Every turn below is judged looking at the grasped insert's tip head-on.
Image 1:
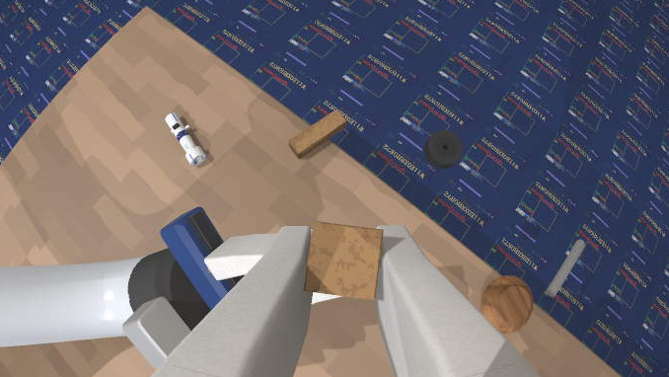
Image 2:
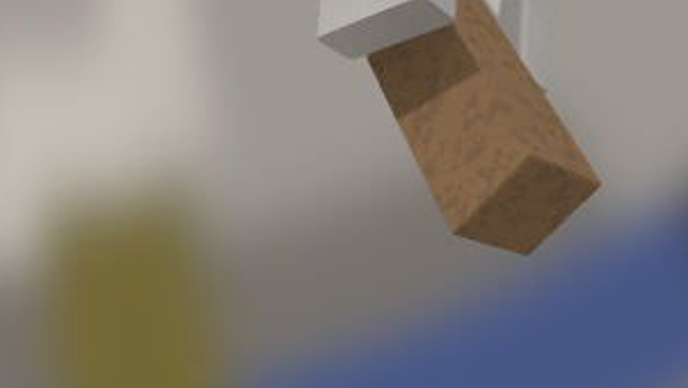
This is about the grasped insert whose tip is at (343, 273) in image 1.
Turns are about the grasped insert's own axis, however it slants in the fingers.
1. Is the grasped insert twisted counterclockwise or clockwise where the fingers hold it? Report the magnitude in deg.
Counterclockwise, 8 degrees

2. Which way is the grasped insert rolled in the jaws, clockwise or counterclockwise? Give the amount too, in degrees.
Counterclockwise, 8 degrees
